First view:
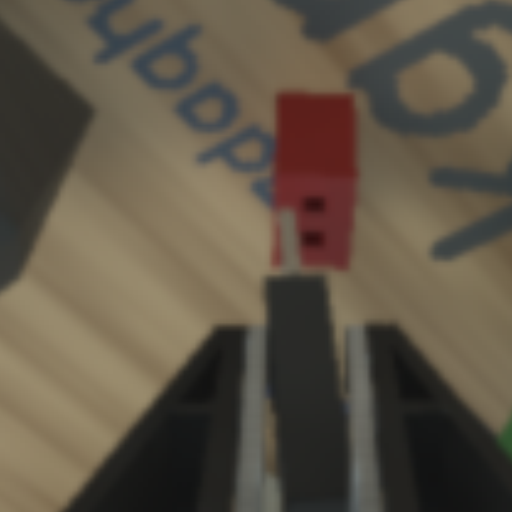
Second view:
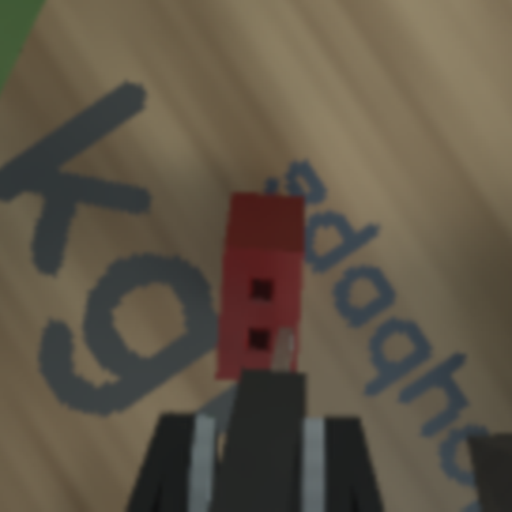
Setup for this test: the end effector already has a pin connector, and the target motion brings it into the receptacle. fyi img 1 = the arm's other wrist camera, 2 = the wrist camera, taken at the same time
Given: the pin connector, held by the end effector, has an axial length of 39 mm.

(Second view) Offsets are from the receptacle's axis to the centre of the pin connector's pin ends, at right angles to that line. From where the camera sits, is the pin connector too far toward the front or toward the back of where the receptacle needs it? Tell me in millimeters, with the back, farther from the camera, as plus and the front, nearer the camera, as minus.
+2 mm
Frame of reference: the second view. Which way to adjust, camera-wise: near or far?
Near.
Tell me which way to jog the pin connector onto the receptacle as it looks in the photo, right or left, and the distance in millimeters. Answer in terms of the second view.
Left, 3 millimeters
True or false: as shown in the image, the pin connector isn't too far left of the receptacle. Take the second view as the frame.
True
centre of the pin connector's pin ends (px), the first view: (286, 231)
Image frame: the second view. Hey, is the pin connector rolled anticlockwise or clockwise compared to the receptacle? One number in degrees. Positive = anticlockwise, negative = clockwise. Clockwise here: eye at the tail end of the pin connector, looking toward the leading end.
3
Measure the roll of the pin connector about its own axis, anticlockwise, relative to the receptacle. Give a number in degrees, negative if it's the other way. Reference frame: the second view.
3
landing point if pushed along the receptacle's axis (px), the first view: (286, 206)
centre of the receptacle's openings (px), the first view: (313, 223)
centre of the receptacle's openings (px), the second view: (259, 316)
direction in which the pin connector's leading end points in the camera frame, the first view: [-0.10, -0.72, 0.68]
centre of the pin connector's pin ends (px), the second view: (286, 361)
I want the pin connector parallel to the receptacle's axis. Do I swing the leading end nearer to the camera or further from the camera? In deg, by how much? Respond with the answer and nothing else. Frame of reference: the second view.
0°
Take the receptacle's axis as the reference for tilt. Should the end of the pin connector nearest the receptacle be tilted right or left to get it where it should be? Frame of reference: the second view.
left
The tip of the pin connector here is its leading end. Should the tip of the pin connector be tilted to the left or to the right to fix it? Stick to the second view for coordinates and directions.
The tip should be tilted to the left.
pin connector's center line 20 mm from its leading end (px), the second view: (262, 492)
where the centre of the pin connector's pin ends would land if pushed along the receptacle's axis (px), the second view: (286, 340)
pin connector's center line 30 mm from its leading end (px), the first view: (312, 460)
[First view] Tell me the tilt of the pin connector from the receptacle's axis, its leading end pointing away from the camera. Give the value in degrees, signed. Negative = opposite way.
0
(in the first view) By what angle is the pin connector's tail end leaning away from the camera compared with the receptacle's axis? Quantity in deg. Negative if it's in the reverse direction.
0
